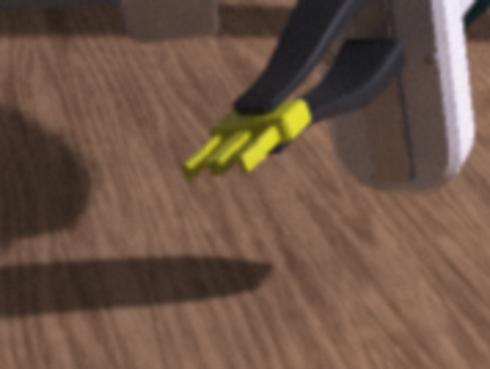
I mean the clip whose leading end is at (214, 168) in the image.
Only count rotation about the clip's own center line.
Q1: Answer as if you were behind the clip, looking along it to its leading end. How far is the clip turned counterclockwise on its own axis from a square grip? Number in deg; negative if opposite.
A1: -9
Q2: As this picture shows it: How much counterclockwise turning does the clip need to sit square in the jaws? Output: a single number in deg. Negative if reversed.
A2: -9
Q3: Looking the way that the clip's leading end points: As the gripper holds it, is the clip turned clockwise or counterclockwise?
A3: Clockwise
